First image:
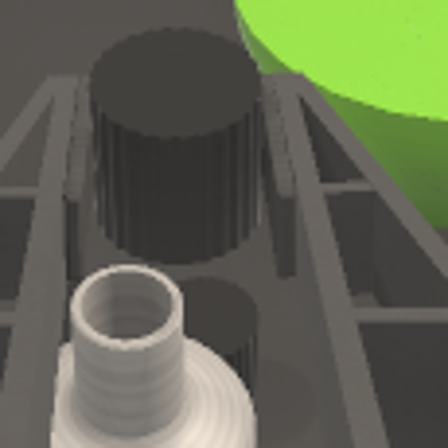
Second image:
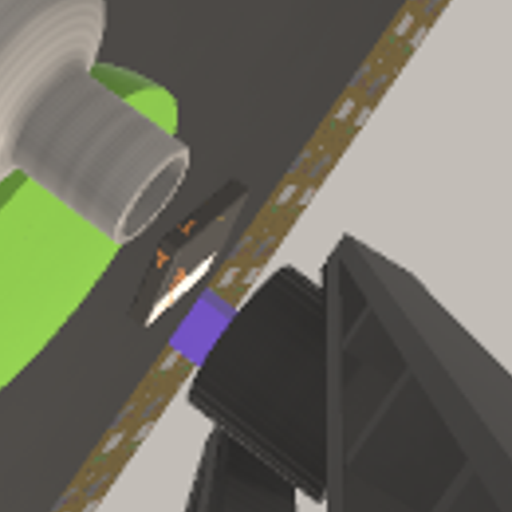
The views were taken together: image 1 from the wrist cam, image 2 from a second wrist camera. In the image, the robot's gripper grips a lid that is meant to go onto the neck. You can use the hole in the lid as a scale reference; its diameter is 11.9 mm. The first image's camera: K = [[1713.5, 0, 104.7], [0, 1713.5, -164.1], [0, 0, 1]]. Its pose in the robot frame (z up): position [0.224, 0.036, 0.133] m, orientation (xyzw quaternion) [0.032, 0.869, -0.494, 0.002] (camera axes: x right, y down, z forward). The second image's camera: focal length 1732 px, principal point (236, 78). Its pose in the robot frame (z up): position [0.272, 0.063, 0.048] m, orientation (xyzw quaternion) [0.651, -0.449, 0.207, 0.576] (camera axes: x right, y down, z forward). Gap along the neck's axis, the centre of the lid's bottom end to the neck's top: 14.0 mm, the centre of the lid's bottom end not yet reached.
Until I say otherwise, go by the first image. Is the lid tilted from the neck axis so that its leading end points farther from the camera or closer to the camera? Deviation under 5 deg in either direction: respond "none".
none
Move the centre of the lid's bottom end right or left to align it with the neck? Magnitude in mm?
5.1 mm left
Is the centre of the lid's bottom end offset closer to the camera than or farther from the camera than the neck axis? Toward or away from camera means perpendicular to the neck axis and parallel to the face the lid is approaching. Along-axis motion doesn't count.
Closer
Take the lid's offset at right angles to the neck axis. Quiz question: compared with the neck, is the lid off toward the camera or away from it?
Toward it
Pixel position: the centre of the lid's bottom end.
(177, 205)
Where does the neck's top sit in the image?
(126, 304)
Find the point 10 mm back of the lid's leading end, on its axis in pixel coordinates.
(176, 122)
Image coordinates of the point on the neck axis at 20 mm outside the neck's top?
(120, 148)
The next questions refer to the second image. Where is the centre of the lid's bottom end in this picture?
(239, 333)
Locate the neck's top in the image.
(154, 196)
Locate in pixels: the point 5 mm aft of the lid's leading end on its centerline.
(283, 366)
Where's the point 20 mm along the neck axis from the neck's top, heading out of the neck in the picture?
(326, 325)
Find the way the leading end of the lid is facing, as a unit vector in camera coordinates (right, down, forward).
[-0.79, -0.56, 0.25]
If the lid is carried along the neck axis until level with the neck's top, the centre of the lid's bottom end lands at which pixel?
(120, 242)
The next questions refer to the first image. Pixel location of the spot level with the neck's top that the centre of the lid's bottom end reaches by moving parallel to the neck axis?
(179, 313)
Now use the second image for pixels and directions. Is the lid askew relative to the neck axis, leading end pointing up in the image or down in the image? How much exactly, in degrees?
0 deg
